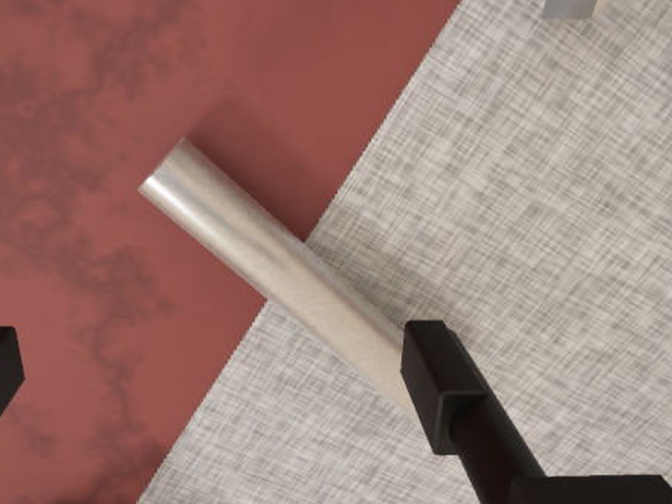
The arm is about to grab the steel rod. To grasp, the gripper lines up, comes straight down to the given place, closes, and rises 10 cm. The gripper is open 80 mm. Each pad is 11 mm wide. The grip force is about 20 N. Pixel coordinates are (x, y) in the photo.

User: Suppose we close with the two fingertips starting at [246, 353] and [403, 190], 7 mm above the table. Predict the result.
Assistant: It's held firmly, and lifts cleanly.
